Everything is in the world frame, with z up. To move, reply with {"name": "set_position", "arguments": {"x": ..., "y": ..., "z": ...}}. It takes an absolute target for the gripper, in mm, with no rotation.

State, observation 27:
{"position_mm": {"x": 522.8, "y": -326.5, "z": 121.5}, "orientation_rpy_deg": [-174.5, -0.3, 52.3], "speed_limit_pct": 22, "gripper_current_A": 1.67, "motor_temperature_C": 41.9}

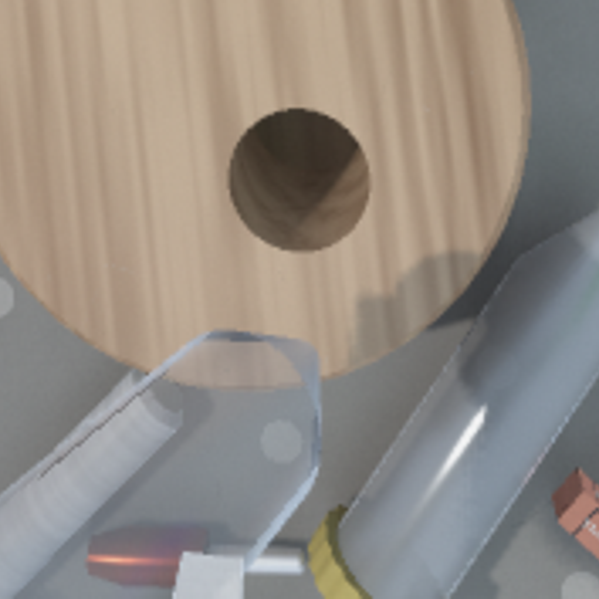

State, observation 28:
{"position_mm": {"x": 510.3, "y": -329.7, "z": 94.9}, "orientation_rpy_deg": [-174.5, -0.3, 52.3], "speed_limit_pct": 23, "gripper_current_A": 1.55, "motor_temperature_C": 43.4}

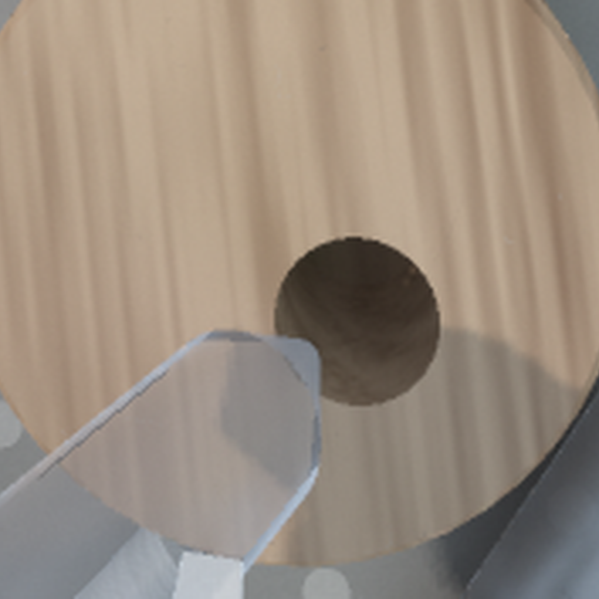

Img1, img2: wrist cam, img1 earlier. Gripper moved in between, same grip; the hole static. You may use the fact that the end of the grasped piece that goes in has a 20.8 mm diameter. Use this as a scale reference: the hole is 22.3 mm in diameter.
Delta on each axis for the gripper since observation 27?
{"x": -12.5, "y": -3.2, "z": -26.6}

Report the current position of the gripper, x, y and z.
{"x": 510.3, "y": -329.7, "z": 94.9}

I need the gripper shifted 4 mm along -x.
{"name": "set_position", "arguments": {"x": 506.3, "y": -329.7, "z": 94.9}}
